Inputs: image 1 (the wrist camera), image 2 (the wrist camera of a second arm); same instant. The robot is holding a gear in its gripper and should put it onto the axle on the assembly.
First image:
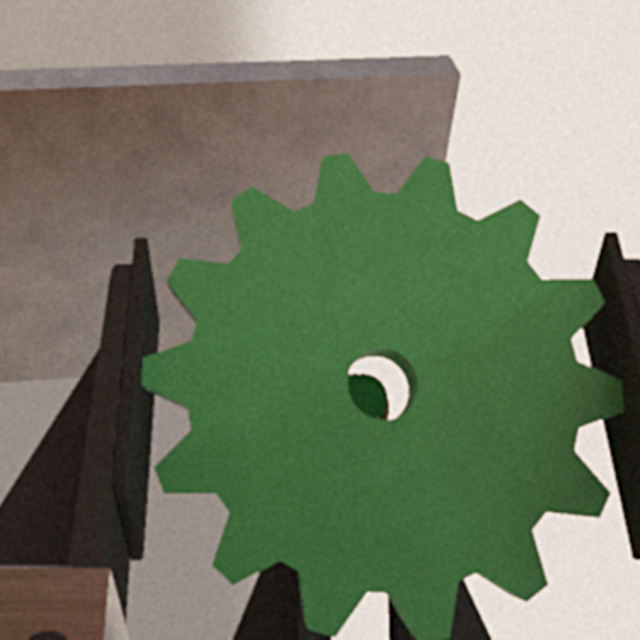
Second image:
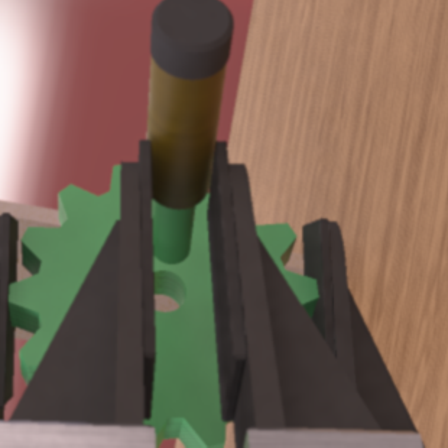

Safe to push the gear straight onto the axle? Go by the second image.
Yes. It's lined up and straight, so slide it straight on.
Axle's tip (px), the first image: (363, 397)
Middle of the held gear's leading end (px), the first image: (374, 390)
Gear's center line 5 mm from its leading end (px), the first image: (379, 386)
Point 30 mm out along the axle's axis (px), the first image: (381, 375)
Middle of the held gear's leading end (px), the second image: (164, 290)
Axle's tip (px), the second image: (170, 247)
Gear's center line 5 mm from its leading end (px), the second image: (161, 305)
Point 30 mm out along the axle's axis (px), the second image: (162, 335)
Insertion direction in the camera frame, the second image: [-0.03, -0.68, -0.74]
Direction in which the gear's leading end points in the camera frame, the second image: [0.01, -0.68, -0.74]
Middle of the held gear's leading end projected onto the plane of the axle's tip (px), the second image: (168, 247)
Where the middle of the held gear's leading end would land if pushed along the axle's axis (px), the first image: (367, 398)
